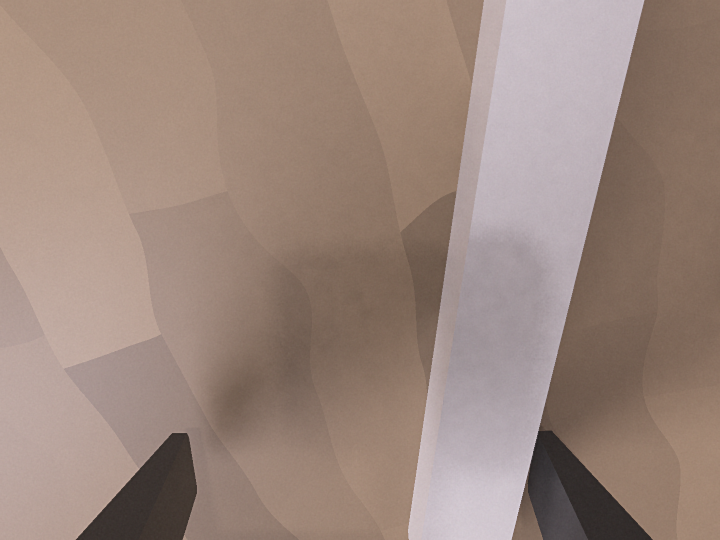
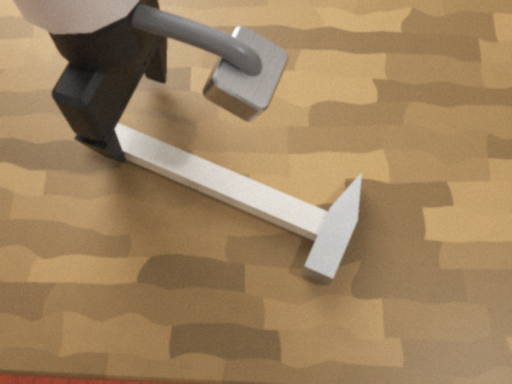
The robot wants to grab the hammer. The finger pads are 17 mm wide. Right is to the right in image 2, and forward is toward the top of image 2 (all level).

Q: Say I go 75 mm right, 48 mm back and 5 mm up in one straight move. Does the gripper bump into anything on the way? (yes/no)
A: no
